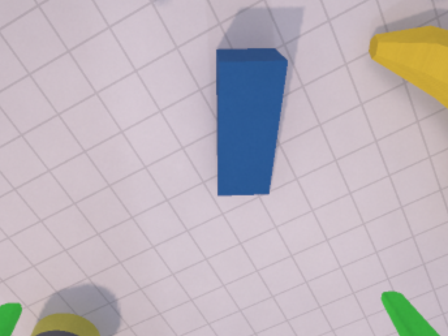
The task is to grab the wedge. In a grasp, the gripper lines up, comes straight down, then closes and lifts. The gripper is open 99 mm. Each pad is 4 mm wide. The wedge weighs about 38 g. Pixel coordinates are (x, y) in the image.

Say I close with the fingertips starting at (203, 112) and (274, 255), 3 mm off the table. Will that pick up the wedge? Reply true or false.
false
